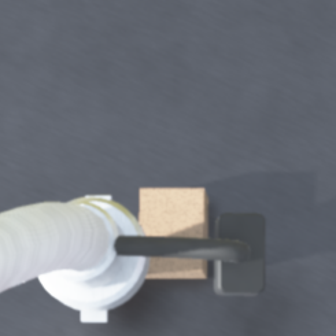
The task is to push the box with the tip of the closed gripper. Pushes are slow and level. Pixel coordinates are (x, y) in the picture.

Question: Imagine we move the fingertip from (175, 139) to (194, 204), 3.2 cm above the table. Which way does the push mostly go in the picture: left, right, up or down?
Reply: down

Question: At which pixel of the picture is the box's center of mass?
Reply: (173, 233)

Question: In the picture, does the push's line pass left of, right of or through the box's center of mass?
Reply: Right of it

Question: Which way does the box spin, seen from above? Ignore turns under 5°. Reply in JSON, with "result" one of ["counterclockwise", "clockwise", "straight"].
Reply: {"result": "clockwise"}
